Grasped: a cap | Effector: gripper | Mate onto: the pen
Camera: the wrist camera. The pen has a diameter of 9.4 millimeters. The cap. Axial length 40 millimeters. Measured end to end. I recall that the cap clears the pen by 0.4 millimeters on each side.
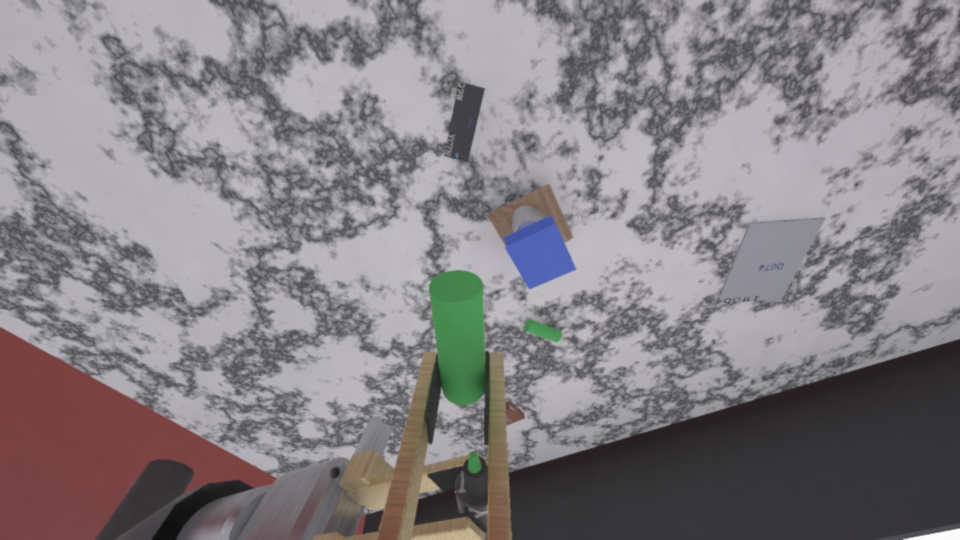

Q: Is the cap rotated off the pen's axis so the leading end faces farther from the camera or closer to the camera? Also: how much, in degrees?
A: farther, 8.3 degrees
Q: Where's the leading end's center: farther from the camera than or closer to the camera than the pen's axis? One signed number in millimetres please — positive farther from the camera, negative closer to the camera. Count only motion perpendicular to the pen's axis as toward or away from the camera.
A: 3.6
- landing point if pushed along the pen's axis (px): (473, 445)
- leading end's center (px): (464, 387)
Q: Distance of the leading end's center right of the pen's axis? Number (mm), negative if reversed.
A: 0.6
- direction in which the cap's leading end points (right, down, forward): [0.03, 0.83, 0.56]
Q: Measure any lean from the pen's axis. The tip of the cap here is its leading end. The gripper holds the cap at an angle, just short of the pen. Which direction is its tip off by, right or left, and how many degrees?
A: Left, 2.6 degrees
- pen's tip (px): (472, 454)
